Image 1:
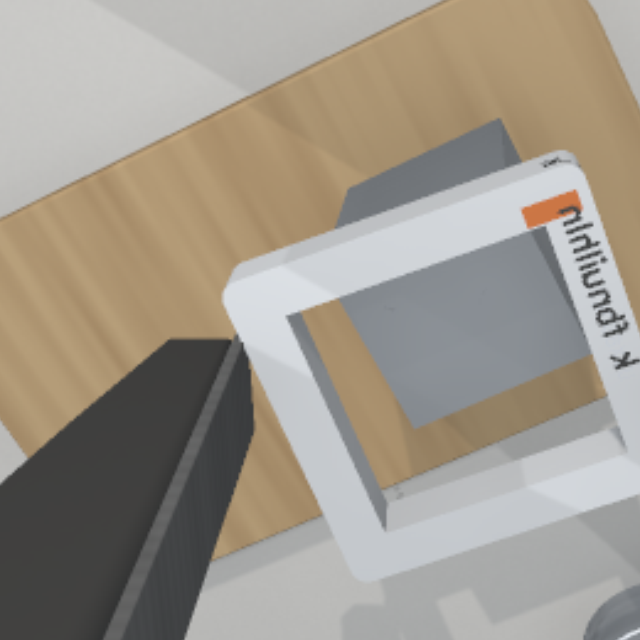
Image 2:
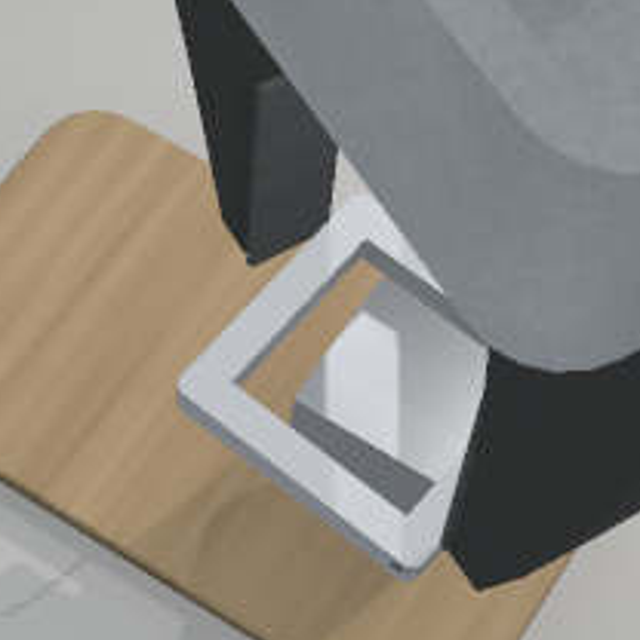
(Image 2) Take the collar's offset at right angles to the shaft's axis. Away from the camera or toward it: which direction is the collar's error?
Toward the camera.
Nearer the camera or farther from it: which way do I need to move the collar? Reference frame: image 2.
Farther from it.
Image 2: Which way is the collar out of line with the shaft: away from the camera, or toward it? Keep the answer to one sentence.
It is out of line toward the camera.
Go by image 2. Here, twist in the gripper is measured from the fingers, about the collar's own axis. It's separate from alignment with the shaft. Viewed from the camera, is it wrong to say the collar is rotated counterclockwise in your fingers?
No
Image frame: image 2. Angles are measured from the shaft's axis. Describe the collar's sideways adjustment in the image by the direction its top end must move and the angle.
Left, 3°
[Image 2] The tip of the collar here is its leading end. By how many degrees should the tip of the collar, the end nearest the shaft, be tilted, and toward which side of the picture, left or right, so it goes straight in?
3° to the right
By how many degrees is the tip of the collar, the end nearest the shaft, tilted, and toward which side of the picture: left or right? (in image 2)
3° to the left
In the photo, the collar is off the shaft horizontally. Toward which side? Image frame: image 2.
The left side
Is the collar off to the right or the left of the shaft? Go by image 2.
It's off to the left.
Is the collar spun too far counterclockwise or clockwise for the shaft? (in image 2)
Clockwise
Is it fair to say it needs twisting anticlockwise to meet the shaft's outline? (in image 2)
Yes
